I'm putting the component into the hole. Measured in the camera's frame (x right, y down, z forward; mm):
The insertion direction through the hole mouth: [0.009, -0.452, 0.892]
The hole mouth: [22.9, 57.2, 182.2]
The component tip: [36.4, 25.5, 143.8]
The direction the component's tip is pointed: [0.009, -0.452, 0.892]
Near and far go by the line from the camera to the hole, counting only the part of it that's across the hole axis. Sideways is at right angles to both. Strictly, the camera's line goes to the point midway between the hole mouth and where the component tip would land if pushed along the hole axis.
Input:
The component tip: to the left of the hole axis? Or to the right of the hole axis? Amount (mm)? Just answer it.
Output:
24.7 mm right
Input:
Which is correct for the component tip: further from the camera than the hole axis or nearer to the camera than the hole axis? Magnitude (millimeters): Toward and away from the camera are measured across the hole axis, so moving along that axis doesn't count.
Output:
40.8 mm nearer
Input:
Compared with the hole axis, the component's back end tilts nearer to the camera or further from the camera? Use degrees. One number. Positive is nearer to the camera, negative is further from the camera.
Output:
0
